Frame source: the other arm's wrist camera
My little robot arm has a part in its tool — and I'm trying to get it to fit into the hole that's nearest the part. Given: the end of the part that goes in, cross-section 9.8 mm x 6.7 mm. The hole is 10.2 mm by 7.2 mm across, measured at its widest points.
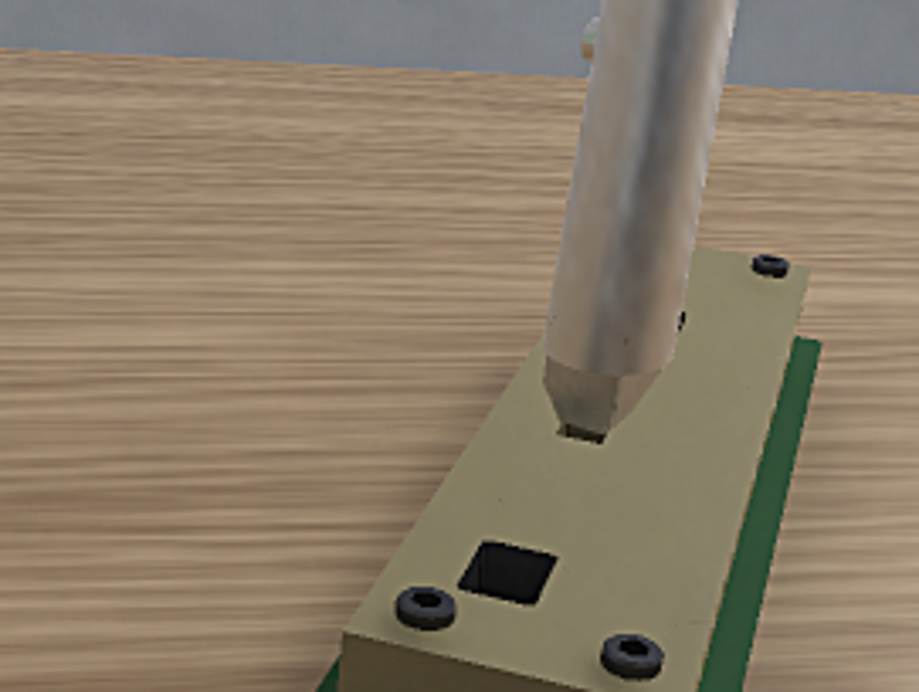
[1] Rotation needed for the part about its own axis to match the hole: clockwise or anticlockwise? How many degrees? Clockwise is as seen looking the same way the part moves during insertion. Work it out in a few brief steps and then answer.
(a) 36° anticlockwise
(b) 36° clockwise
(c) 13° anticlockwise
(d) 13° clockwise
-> Across its leading end, its midline runs from (573, 409) to (618, 423)
Matched to the hole, that would run from (571, 411) to (620, 421)
So it's rolled about 13° clockwise
Final answer: c

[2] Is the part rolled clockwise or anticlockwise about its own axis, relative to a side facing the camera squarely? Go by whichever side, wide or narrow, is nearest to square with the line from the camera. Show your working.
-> Across its leading end, its midline runs from (573, 409) to (618, 423)
Square to the camera, that would run from (570, 412) to (620, 420)
So it's rolled about 20° clockwise
Final answer: clockwise

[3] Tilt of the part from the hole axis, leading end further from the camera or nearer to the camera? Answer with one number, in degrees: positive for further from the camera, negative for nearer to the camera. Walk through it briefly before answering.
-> Leading end at (595, 416)
20 mm back along its center line: (640, 165)
If it were straight, that would be at (640, 165)
The difference has a component of 0.2 px nearer to the camera
At about 3.46 px/mm, that's 0.2 / 3.46 = 0.1 mm
Its rear end leans asin(0.1 / 20) = 0° that way
Final answer: 0
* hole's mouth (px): (508, 572)
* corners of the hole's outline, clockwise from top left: (483, 538), (559, 555), (534, 607), (454, 588)
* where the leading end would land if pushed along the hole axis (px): (565, 584)
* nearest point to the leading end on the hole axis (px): (534, 403)
